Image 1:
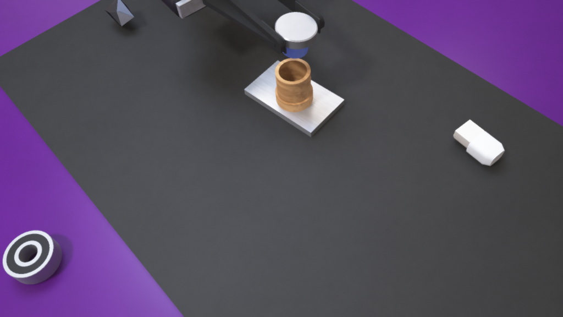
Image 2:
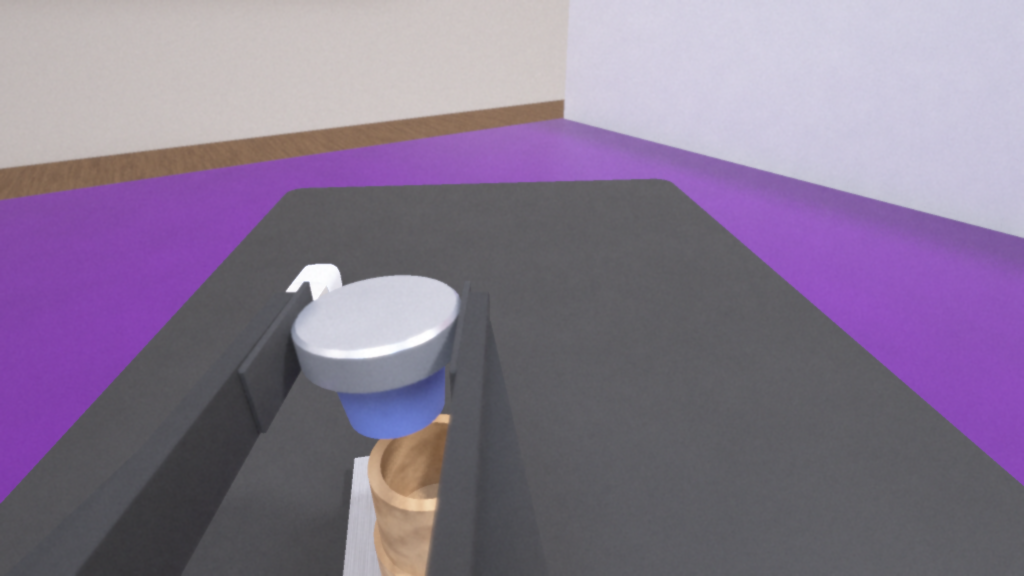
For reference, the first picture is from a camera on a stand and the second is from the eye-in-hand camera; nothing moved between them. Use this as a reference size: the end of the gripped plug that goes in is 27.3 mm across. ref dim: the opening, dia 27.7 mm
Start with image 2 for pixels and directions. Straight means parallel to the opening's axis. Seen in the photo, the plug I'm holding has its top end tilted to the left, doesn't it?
Yes
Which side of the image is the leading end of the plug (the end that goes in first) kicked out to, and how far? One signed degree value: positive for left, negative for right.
-3°
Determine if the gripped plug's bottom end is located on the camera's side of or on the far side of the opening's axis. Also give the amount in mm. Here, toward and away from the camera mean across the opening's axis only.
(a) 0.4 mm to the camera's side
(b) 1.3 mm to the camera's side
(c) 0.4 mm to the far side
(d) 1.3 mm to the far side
b
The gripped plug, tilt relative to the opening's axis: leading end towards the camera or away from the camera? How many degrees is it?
towards, 4°
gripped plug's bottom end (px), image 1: (294, 49)
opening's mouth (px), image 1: (292, 70)
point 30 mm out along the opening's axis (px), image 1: (291, 47)
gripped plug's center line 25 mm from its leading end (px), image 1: (296, 28)
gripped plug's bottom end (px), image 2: (397, 405)
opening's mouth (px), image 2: (430, 457)
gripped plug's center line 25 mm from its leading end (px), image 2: (380, 320)
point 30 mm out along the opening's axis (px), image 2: (421, 373)
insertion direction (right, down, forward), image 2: [0.00, 0.87, 0.49]
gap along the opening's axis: 21.9 mm
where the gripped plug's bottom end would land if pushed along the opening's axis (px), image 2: (406, 466)
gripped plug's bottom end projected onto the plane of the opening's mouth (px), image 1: (295, 66)
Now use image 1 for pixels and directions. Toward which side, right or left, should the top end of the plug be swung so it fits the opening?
left
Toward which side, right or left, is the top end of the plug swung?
right
